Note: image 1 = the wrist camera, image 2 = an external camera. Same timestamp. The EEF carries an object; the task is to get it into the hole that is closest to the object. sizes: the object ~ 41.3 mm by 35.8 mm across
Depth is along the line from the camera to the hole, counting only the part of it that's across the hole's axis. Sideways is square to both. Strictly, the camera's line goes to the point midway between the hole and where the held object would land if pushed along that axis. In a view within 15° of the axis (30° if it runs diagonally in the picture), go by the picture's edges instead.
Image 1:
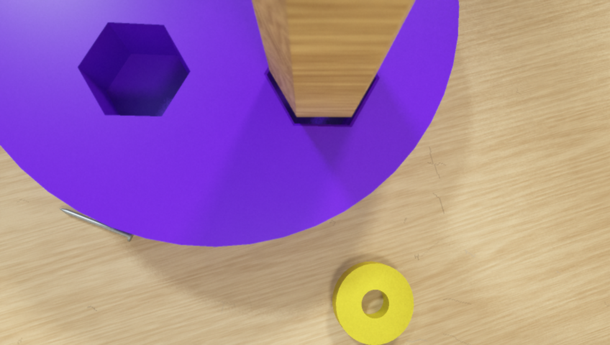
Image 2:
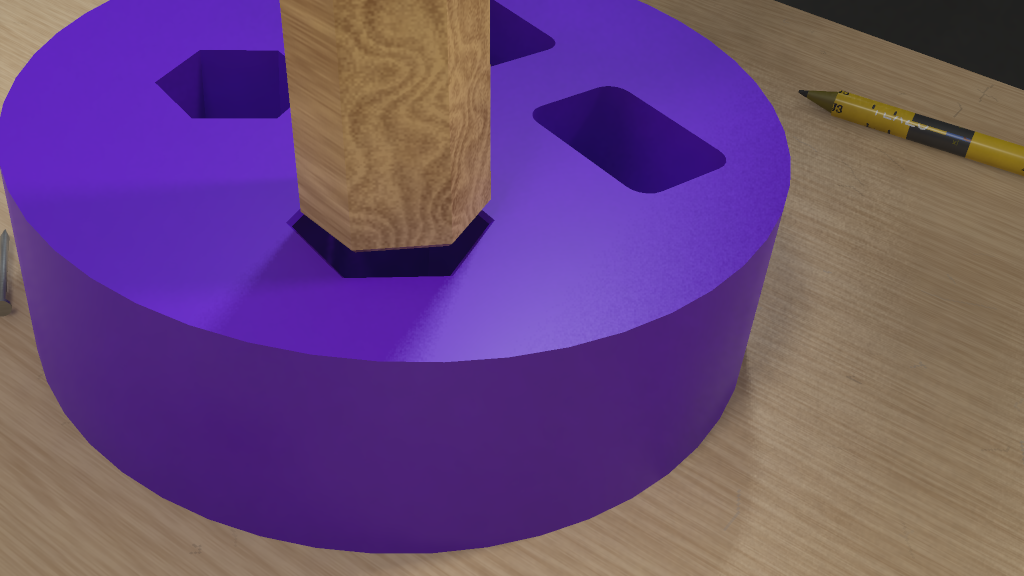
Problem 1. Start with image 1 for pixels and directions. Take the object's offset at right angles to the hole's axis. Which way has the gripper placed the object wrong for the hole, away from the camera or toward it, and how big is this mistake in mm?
Away from the camera, 1 mm.
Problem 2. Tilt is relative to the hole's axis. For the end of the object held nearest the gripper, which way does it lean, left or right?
left
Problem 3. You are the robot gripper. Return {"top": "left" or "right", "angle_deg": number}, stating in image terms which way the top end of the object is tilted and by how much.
{"top": "left", "angle_deg": 6}
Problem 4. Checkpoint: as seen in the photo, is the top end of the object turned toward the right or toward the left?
left
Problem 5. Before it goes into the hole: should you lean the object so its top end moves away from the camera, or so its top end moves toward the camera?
away
